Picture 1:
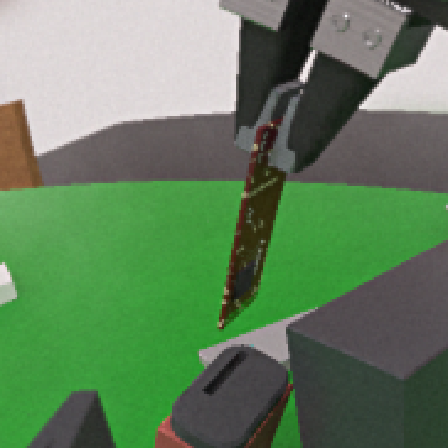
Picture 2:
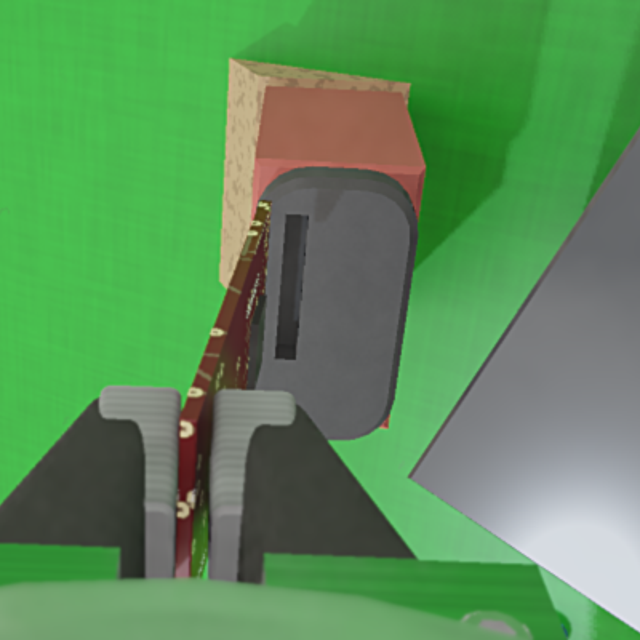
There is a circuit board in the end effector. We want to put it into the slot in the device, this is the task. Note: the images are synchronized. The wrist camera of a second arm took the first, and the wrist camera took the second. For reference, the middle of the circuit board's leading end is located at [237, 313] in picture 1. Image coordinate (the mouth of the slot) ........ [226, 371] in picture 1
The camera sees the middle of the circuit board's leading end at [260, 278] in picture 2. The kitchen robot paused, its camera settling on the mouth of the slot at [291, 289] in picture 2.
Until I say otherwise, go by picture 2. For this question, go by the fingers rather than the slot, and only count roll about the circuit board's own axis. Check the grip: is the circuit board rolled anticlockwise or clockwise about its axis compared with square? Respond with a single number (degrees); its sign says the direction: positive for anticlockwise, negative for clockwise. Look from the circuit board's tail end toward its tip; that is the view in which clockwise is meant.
0

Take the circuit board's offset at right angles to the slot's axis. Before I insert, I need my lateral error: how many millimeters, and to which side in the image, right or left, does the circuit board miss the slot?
4.7 mm, left

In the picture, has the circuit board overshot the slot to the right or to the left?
It has overshot to the left.

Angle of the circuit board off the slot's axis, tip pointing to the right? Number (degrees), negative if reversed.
4

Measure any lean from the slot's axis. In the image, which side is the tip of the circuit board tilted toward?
Right

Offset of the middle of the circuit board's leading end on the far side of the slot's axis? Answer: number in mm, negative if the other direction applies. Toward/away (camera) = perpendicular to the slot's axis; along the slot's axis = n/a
-8.6

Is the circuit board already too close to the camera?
Yes

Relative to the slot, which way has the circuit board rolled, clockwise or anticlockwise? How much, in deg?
0°

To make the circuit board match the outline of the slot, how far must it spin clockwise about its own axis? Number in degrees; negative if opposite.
0

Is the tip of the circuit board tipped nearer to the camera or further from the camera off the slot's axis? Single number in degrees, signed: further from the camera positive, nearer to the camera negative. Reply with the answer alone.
1

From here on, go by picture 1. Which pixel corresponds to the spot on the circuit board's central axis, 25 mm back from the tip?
[251, 247]

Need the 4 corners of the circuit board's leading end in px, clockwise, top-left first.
[217, 329], [252, 296], [256, 298], [221, 331]

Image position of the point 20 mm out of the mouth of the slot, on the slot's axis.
[238, 327]

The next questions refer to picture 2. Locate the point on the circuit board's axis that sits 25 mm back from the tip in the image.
[239, 349]

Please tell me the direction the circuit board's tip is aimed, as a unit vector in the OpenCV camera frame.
[0.17, -0.49, 0.85]

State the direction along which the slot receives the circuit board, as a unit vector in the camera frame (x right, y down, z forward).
[0.10, -0.52, 0.85]

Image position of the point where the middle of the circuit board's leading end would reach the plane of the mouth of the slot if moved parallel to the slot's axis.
[264, 237]

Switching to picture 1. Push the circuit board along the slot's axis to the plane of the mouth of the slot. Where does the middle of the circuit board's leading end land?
[227, 351]
